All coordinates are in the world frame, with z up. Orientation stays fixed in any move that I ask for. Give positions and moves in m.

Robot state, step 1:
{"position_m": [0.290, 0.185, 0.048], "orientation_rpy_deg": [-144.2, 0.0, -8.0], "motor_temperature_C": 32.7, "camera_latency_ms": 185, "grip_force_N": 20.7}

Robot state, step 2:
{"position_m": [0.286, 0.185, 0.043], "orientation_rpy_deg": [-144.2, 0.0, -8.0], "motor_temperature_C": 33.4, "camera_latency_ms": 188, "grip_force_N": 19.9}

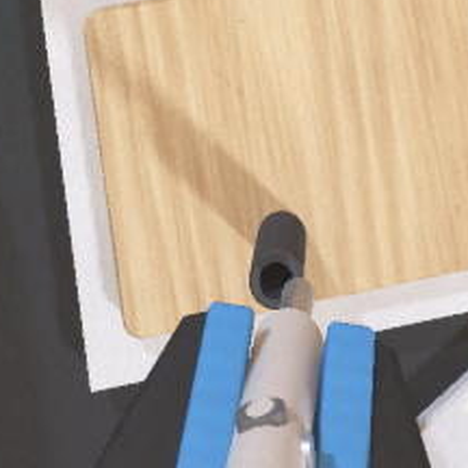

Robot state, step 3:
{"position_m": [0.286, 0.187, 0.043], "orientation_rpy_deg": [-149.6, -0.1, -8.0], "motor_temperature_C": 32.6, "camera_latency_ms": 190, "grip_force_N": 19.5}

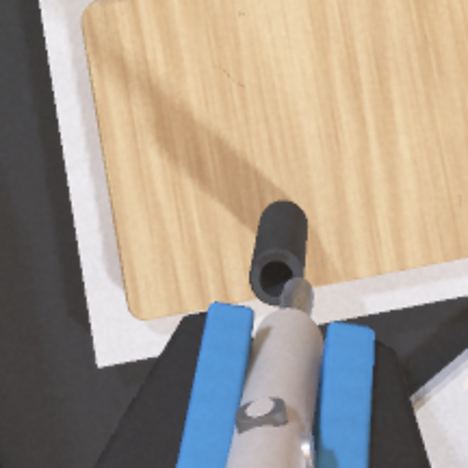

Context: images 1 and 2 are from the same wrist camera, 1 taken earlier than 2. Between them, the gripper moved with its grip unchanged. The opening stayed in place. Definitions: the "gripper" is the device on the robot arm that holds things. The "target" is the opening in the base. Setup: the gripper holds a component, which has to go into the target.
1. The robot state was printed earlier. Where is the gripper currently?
[0.286, 0.187, 0.043]
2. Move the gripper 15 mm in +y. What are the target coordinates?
[0.286, 0.202, 0.043]
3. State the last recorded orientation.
[-149.6, -0.1, -8.0]
